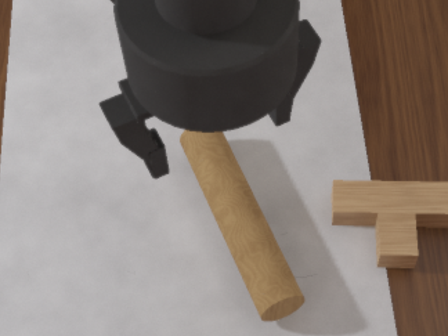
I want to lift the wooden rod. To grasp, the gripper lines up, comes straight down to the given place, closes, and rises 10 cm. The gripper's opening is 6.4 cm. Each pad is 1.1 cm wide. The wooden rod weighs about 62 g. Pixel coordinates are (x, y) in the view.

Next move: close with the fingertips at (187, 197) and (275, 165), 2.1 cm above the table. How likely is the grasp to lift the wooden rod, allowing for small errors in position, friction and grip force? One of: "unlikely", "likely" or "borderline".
borderline
